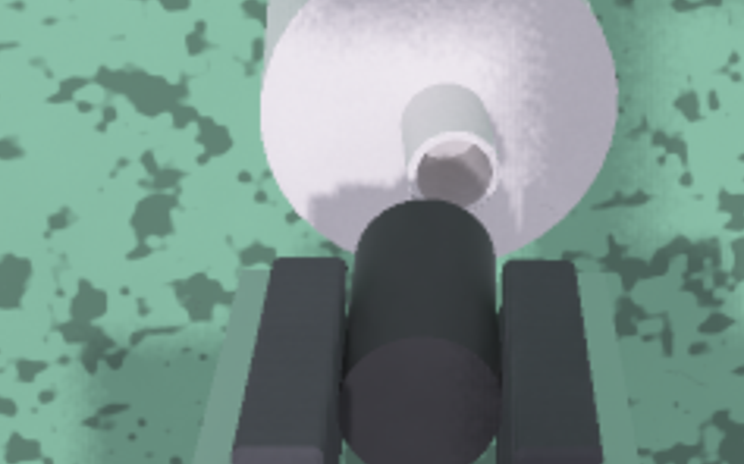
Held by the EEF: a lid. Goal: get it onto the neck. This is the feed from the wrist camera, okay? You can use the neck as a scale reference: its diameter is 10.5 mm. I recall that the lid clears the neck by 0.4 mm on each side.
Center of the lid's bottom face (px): [425, 260]
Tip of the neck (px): [454, 174]
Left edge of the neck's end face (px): [407, 183]
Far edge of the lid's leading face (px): [435, 321]
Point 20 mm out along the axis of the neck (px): [471, 268]
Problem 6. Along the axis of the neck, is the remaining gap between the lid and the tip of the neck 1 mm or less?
No
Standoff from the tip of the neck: 15.8 mm
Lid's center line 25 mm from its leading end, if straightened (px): [445, 409]
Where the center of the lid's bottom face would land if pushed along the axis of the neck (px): [415, 187]
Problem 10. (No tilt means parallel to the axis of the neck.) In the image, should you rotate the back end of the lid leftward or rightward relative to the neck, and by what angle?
Rightward, 5°
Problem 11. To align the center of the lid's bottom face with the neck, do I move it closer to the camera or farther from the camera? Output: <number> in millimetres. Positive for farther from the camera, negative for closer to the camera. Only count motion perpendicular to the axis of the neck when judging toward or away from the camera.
-0.6
